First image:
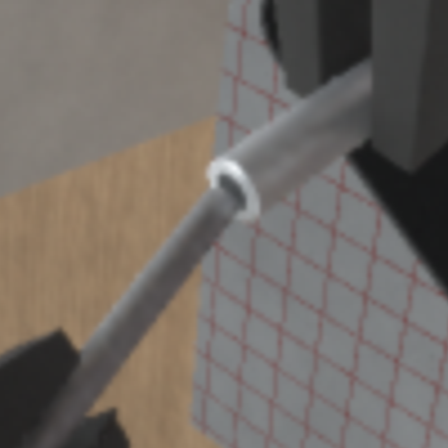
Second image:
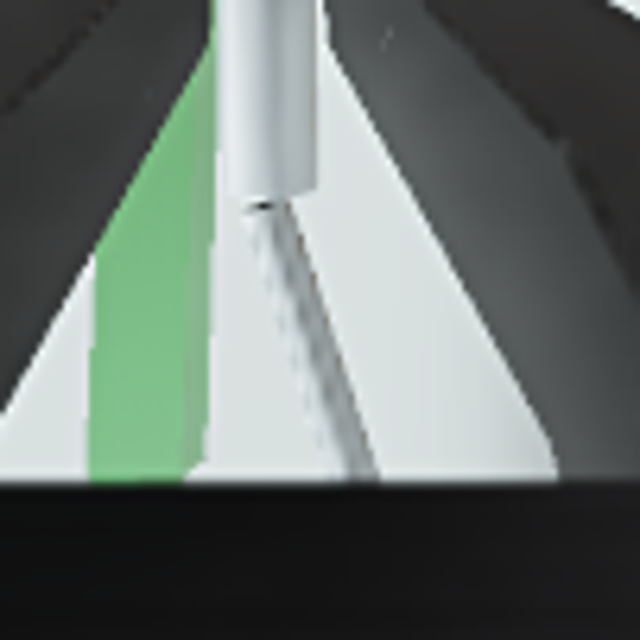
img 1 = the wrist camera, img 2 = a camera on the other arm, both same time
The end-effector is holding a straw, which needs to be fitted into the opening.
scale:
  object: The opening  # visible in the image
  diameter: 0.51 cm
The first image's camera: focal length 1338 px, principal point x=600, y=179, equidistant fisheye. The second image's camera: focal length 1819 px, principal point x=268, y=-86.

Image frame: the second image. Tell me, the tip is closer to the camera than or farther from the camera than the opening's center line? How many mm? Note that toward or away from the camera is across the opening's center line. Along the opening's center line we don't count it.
1.0 mm farther
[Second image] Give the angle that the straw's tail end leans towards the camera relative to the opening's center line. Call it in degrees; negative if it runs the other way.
4
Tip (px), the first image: x=221, y=203
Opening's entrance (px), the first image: x=231, y=192
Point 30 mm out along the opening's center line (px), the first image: x=28, y=338
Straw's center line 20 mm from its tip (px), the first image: x=133, y=316
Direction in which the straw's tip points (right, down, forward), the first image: [0.26, -0.57, 0.78]
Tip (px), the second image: x=265, y=204
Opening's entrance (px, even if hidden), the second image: x=269, y=191
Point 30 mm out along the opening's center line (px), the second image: x=270, y=540
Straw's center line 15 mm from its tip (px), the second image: x=320, y=373
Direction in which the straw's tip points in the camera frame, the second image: [-0.31, -0.95, 0.01]
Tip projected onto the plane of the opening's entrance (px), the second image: x=265, y=188
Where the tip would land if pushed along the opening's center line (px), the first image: x=229, y=197
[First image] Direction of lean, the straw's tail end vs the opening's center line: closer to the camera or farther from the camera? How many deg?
14° closer
